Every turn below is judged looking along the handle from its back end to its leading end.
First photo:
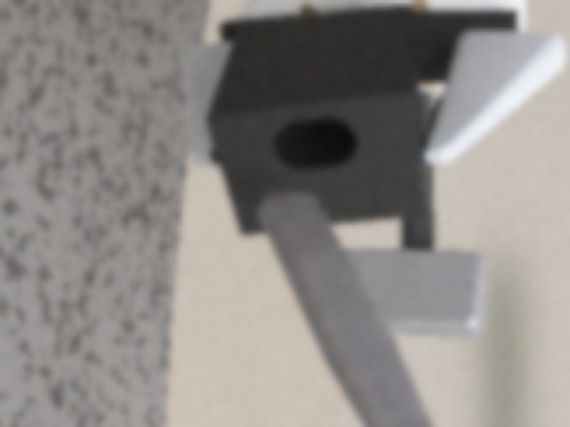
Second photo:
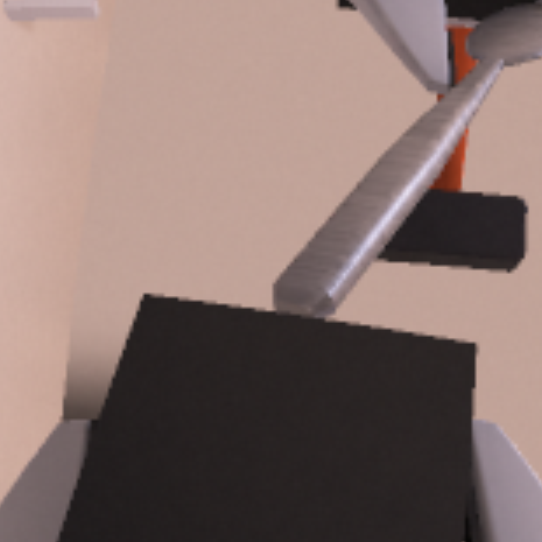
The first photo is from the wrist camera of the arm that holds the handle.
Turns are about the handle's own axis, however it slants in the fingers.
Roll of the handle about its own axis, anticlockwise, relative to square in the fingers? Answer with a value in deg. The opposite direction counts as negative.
-15.7

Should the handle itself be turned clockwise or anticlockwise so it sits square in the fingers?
Anticlockwise
